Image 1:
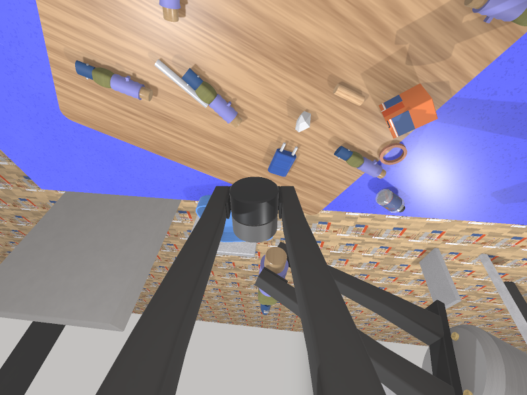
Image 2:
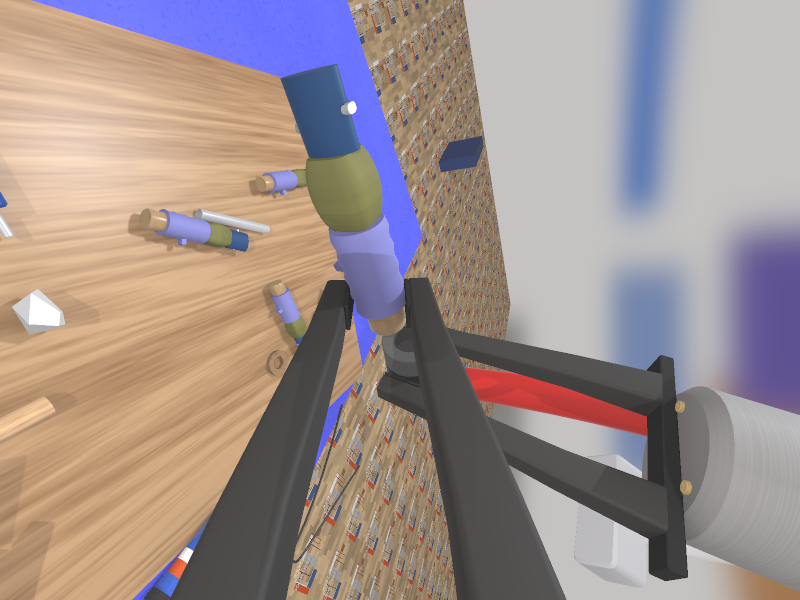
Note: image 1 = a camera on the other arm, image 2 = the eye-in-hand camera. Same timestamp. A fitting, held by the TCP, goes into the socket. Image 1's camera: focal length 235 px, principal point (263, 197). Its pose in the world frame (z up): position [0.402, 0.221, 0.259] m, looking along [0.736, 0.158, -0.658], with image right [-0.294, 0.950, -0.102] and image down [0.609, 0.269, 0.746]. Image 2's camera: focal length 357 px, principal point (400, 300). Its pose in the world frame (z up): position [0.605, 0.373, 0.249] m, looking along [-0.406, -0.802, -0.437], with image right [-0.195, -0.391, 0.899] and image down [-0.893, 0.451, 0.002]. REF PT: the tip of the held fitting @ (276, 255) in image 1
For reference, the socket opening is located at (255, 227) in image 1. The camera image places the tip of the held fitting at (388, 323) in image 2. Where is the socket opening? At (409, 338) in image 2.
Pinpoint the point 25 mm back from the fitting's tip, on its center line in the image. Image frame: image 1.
(272, 273)

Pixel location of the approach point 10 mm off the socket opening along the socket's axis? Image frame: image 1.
(255, 239)

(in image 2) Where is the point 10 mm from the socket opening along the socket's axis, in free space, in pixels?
(408, 325)

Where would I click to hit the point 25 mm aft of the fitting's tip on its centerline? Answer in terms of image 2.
(372, 272)

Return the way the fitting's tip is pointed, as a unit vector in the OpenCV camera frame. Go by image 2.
[0.21, 0.77, 0.61]

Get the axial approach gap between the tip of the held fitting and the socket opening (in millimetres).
27

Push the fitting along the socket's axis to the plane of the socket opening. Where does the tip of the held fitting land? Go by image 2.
(394, 360)

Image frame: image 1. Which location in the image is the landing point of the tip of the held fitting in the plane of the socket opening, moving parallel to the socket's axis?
(277, 225)

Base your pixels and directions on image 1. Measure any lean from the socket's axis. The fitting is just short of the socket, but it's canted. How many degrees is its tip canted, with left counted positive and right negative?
-5°

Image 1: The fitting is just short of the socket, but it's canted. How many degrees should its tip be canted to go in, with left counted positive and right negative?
+5°

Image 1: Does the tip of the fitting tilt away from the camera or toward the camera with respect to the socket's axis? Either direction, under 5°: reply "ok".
toward

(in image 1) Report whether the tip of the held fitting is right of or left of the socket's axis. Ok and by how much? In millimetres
14 mm right

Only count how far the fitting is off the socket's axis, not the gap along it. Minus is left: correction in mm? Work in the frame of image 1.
-14 mm

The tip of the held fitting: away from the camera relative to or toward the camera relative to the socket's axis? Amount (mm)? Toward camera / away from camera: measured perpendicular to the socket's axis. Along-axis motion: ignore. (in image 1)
2 mm away

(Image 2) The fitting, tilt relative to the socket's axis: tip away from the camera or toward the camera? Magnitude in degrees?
9° toward

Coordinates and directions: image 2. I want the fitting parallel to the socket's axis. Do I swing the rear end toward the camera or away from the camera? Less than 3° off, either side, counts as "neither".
toward
